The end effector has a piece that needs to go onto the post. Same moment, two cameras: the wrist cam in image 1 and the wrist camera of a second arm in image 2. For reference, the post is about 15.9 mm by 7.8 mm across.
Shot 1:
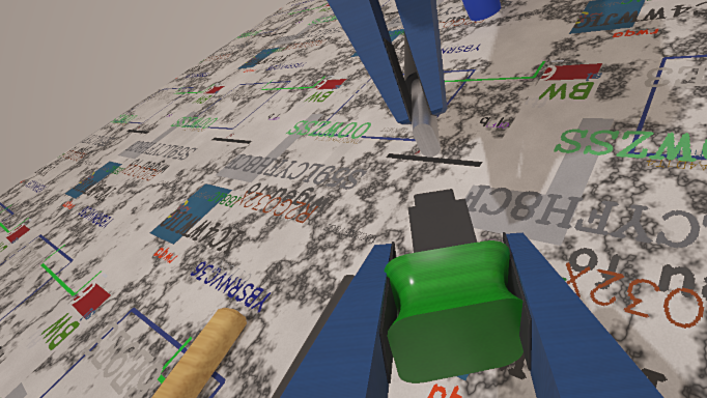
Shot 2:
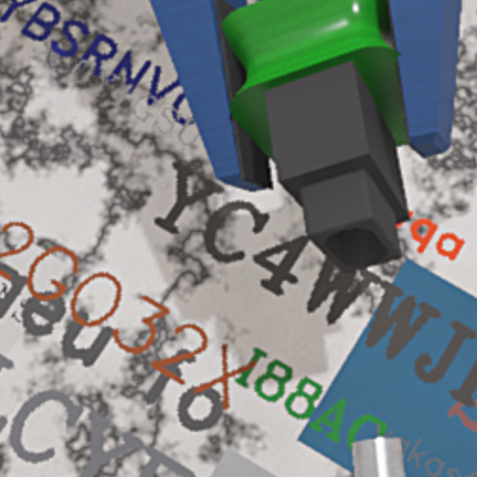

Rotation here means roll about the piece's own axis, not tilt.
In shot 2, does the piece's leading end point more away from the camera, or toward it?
Toward
